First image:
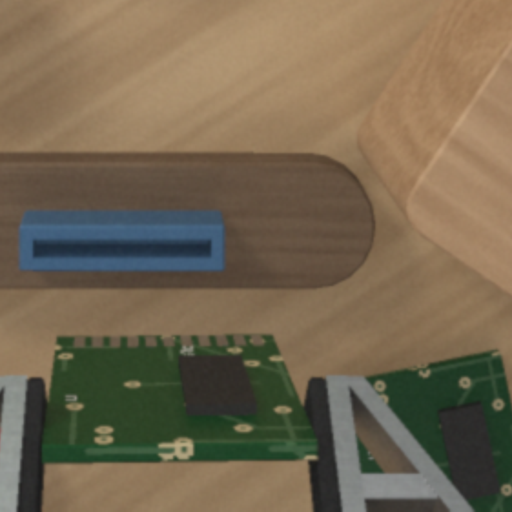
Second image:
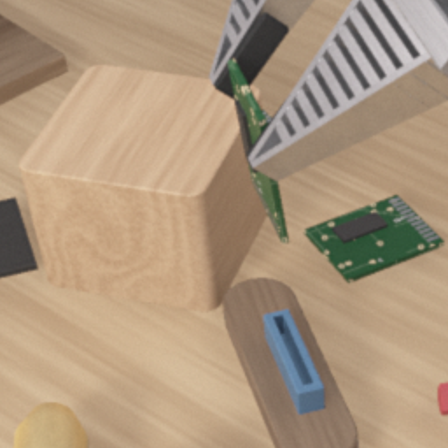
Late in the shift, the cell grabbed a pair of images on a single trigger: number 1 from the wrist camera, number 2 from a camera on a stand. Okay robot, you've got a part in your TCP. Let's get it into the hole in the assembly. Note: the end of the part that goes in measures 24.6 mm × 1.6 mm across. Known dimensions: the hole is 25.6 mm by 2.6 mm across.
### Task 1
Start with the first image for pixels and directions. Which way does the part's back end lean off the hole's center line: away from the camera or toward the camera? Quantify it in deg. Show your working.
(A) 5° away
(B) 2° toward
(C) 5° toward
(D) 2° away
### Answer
Leading end at [164, 342]
30 mm back along its center line: [180, 453]
If it were straight, that would be at [170, 483]
The difference has a component of 30.1 px toward the camera
At about 11.35 px/mm, that's 30.1 / 11.35 = 2.7 mm
Its back end leans asin(2.7 / 30) = 5° that way, so its leading end points away from the camera
=> C
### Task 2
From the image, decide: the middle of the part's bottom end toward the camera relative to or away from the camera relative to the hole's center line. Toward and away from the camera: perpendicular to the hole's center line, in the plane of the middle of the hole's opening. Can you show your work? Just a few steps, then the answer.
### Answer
The first image: leading end at [164, 342], hole at [122, 248]
The second image: leading end at [270, 212], hole at [292, 349]
Let g be the gap along the axis, d the offset away from the first image's camera, and s the offset to the right in the first image
s ≈ 5.6 mm
In the first image it looks 9.7 mm out along the axis: 0.32 g + 0.95 d - 0.05 s = 9.7
In the second image it looks 29.7 mm out along the axis: 0.75 g + 0.15 d + 0.64 s = 29.7
Solving: g = 35.1 mm, d = -1.3 mm
=> Toward
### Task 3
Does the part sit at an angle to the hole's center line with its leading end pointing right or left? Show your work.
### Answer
Leading end at [164, 342]
30 mm back along its center line: [180, 453]
If it were straight, that would be at [170, 483]
The difference has a component of 9.7 px right
At about 11.23 px/mm, that's 9.7 / 11.23 = 0.9 mm
Its back end leans asin(0.9 / 30) = 2° that way, so its leading end points left
=> Left
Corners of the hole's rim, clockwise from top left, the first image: [32, 239], [211, 239], [211, 258], [32, 257]
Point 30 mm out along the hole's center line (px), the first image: [116, 335]
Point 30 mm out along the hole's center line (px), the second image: [284, 245]
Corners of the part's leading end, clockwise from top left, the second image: [252, 183], [259, 181], [289, 243], [282, 245]
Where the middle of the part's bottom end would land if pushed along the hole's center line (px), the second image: [280, 335]
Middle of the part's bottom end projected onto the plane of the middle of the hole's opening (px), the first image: [160, 239]
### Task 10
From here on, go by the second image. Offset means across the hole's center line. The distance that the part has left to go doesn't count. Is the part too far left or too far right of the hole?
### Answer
left
